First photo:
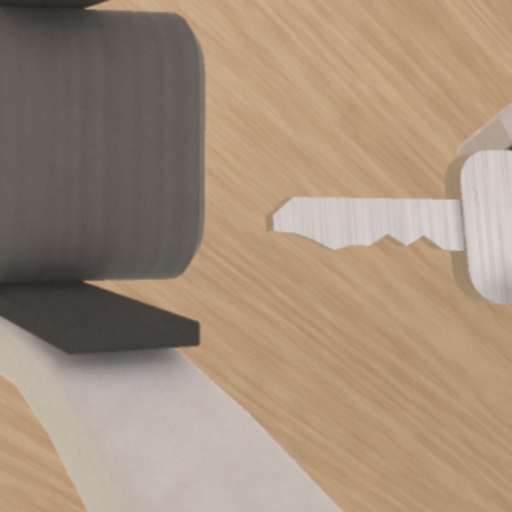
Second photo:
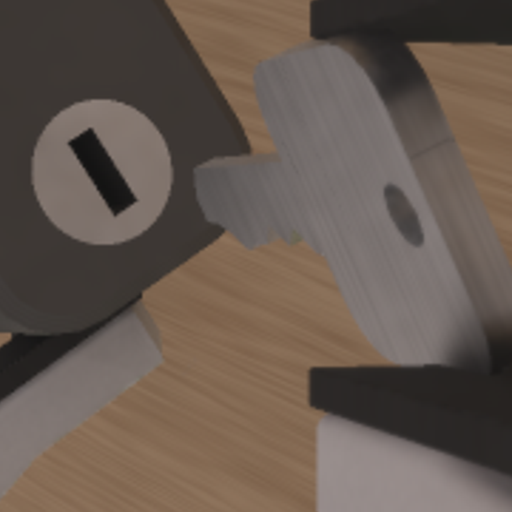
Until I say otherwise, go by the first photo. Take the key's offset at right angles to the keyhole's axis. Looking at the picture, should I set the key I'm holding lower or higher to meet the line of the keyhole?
higher

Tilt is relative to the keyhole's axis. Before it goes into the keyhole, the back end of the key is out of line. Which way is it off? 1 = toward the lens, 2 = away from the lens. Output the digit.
1

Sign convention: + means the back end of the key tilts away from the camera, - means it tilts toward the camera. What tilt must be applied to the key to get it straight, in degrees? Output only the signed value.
+6

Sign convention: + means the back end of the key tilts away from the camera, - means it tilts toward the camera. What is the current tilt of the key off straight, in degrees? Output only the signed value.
-6

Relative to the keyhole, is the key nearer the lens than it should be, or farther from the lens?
Farther

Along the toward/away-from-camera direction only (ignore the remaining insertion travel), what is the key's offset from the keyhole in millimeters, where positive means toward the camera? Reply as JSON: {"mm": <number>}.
{"mm": -1}

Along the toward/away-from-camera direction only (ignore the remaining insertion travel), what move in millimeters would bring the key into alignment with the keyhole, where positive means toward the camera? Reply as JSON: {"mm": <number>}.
{"mm": 1}
